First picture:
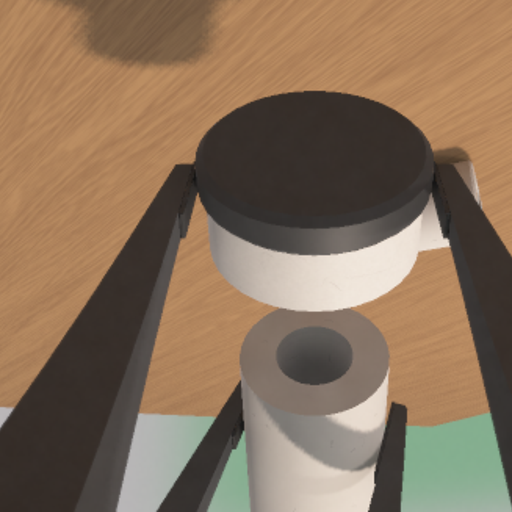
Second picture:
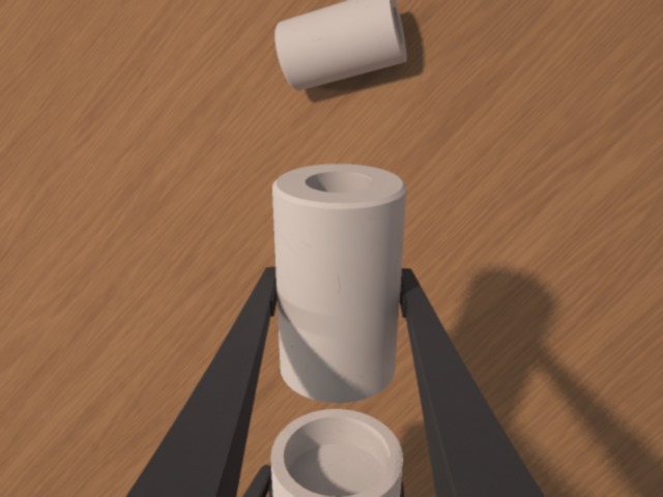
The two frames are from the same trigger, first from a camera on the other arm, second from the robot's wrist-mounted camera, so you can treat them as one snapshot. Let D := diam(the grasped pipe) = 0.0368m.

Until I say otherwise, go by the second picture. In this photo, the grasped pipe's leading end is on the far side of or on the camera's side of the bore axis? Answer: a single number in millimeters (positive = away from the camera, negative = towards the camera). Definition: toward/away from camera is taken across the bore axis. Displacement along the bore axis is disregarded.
0.1
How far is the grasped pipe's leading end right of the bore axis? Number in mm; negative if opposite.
0.0
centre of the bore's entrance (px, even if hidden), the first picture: (314, 236)
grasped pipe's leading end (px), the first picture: (314, 354)
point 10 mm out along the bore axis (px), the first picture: (314, 270)
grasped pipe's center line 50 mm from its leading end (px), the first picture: (314, 479)
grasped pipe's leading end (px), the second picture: (337, 365)
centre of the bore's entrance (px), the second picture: (336, 453)
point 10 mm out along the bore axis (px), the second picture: (337, 431)
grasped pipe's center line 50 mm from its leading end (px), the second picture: (339, 220)
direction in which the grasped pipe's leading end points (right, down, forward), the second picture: [0.00, 0.90, 0.43]
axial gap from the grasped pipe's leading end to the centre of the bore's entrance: 37.7 mm
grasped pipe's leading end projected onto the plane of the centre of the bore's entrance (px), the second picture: (336, 453)
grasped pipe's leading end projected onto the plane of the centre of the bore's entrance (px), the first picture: (314, 236)
